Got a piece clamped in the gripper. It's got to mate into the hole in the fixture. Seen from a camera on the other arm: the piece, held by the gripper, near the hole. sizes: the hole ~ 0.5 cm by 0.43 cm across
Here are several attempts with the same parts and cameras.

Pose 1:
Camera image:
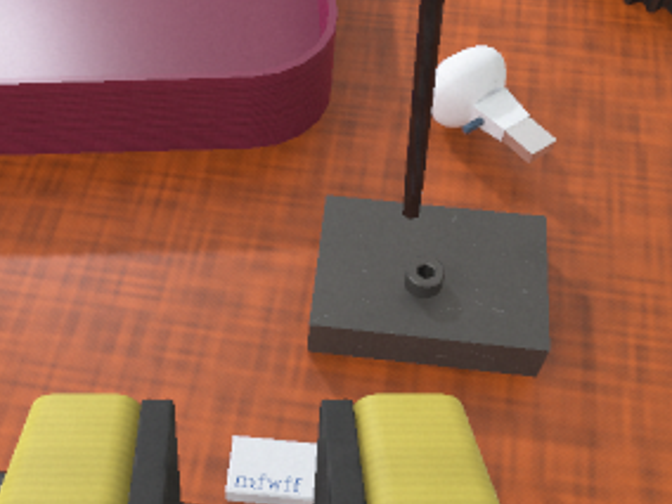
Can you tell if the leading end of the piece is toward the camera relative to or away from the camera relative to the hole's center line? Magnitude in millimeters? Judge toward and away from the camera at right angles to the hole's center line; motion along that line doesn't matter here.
away, 2.8 mm

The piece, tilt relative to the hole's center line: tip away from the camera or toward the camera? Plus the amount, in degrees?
away, 3.2°
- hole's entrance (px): (426, 270)

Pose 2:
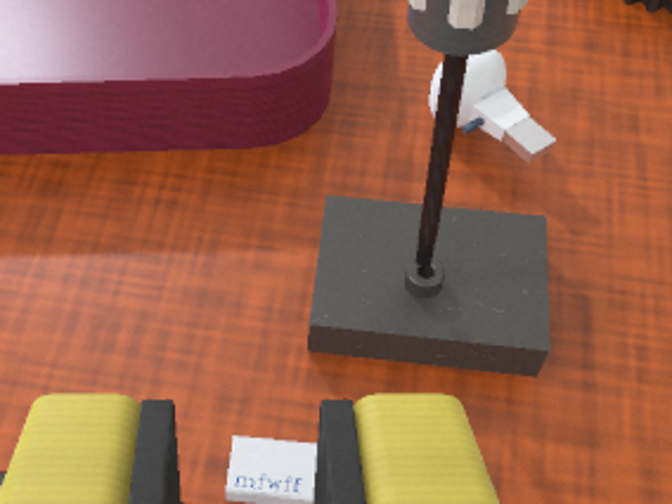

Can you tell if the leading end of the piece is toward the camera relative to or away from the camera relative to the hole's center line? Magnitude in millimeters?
toward, 0.6 mm

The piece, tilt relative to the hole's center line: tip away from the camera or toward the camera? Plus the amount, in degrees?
away, 4.4°
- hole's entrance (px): (426, 270)

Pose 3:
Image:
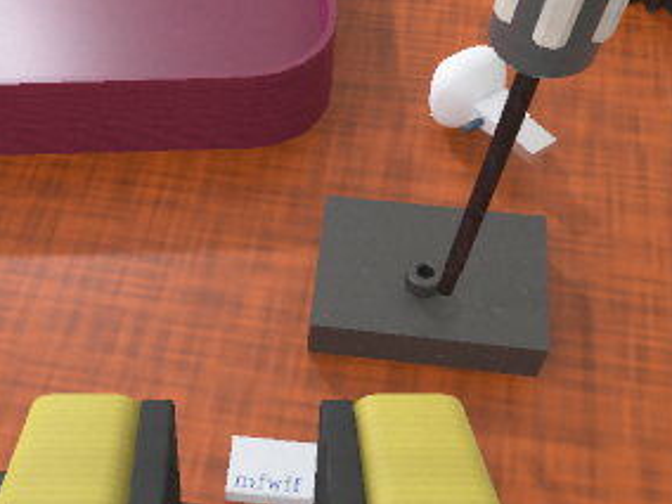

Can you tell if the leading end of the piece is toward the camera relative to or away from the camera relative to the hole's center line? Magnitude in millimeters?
toward, 7.4 mm

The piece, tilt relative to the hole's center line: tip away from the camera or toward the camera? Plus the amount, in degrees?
away, 0.3°
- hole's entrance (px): (426, 270)
